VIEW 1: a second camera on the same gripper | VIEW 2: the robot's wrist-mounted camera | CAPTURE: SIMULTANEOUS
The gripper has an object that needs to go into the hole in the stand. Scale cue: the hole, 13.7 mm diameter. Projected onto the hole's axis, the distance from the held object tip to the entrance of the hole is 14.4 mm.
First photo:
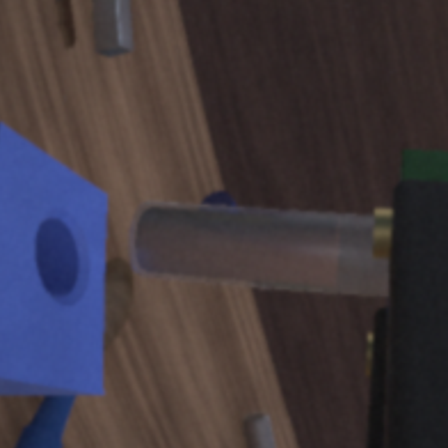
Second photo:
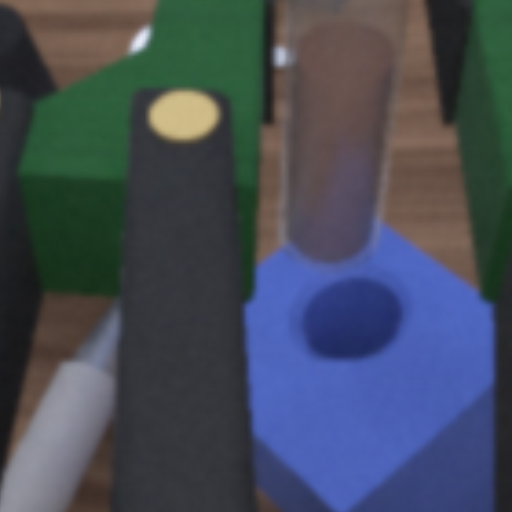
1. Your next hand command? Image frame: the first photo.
Tilt the object's tail end 11.5 degrees up in the image and 7.8 degrees closer to the camera, pivoting on its leading end. Move the object 1 mm down in the image and 2 mm closer to the camera. Then push it straight in.
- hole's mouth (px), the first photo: [64, 256]
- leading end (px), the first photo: [140, 238]
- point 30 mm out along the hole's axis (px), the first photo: [225, 236]
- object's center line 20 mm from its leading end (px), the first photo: [259, 248]
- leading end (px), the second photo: [328, 237]
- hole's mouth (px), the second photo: [349, 312]
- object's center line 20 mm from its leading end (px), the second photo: [338, 130]
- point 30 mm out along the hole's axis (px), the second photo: [305, 174]
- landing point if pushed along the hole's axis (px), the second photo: [347, 298]
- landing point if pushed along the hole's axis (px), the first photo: [69, 247]
